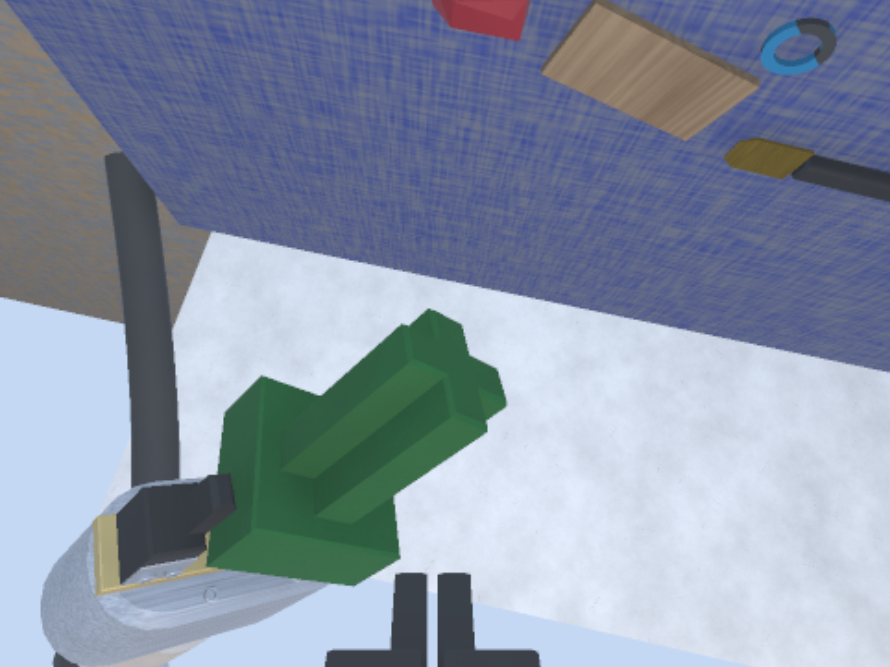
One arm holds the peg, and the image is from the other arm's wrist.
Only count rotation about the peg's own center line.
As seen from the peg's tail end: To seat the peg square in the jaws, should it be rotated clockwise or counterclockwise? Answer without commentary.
Clockwise

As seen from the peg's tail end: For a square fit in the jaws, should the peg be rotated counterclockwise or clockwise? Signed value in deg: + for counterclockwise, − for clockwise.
-16

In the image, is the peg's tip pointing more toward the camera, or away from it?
Toward
